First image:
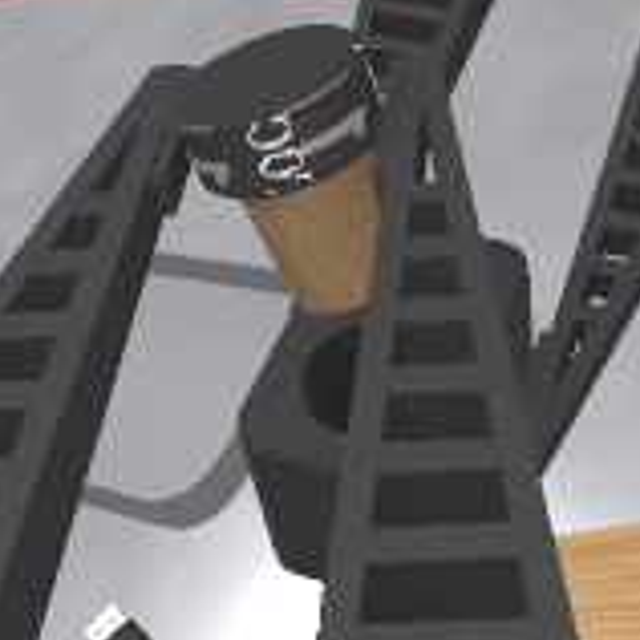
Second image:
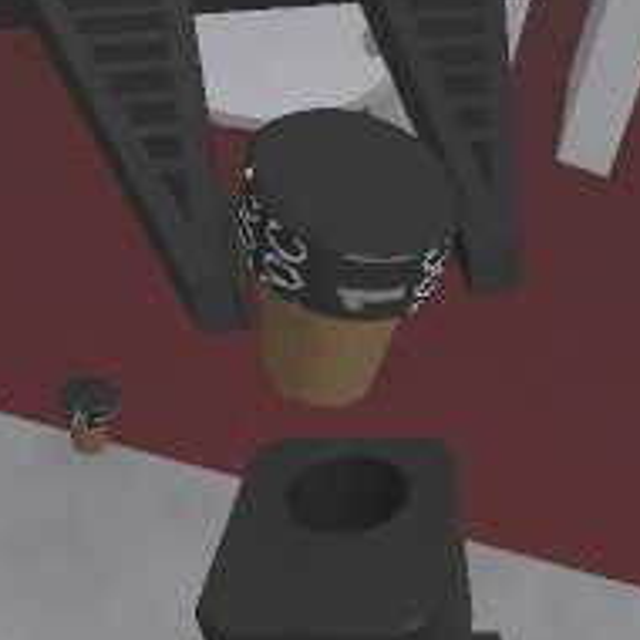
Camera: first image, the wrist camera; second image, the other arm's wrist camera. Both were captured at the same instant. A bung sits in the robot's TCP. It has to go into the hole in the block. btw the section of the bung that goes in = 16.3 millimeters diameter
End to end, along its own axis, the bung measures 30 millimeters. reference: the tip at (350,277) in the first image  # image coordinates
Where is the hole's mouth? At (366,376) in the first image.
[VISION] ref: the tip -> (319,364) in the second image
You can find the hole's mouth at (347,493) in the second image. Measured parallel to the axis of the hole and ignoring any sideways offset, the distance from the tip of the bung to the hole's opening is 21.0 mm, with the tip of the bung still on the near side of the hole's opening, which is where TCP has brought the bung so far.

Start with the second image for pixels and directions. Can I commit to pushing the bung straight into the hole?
No. Tilt the bung's back end 14.9° left and 17.6° farther from the camera, pivoting on its tip. Then slide it straight in.
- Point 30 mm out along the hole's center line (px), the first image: (338,230)
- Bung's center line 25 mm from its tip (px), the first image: (279,103)
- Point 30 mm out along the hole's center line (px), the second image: (309,299)
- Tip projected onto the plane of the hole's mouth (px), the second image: (345,494)
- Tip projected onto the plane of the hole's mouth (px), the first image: (368,376)
